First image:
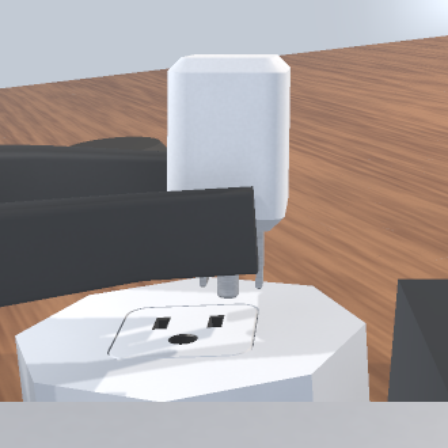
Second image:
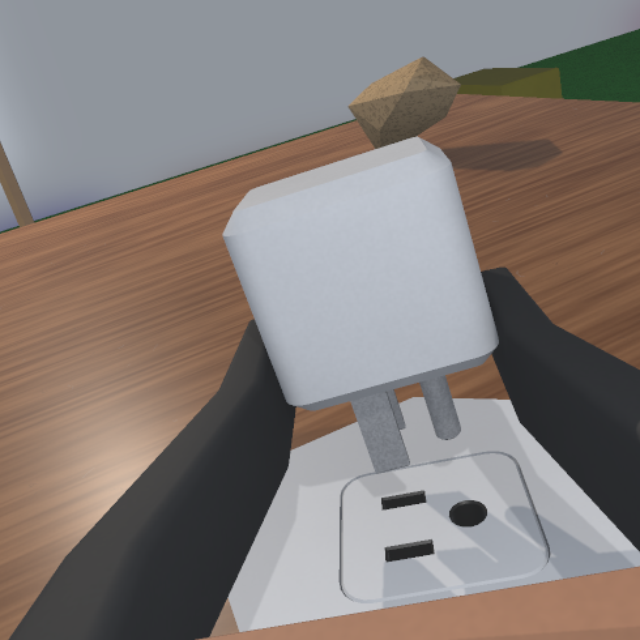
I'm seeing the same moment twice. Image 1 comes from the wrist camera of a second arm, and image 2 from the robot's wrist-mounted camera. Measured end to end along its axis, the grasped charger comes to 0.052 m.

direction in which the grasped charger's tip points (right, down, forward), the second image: [0.31, 0.90, 0.30]
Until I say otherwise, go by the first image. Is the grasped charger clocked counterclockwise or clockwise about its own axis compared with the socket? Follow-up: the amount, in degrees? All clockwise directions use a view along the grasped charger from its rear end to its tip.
0 deg
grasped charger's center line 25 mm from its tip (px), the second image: (379, 321)
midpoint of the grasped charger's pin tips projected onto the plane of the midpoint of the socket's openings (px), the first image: (232, 327)
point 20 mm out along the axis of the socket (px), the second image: (413, 425)
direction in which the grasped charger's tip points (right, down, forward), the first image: [0.00, 0.99, 0.14]
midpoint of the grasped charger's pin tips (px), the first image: (229, 290)
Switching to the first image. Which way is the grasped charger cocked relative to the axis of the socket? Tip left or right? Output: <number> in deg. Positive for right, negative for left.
-5
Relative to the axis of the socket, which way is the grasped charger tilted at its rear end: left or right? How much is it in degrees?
5 deg right
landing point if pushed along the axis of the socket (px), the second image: (427, 480)
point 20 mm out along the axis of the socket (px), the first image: (178, 245)
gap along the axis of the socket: 8.9 mm
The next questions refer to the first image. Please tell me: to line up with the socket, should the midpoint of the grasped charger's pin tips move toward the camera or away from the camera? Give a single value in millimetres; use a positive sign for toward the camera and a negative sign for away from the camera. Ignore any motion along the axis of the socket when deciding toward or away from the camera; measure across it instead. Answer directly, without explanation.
-1.1
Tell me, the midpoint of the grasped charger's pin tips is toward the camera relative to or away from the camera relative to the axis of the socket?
toward
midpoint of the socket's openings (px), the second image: (434, 519)
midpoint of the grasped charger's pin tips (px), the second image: (418, 442)
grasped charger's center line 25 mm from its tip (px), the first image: (230, 180)
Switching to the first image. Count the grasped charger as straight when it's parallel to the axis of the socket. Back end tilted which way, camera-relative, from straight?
Away from the camera.
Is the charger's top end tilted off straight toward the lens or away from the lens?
Away from the lens, 4 degrees.
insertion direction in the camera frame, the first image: [0.09, 0.97, 0.21]
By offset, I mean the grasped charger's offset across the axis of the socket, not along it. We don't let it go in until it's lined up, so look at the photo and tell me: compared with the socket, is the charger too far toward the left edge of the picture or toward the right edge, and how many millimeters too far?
Toward the right edge, 10.6 mm
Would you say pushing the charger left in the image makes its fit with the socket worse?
No
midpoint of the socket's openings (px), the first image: (186, 329)
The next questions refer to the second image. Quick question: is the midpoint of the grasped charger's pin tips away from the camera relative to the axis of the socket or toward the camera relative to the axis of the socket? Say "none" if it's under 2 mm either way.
away
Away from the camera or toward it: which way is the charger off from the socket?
away
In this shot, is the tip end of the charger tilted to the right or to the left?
It's tilted to the right.
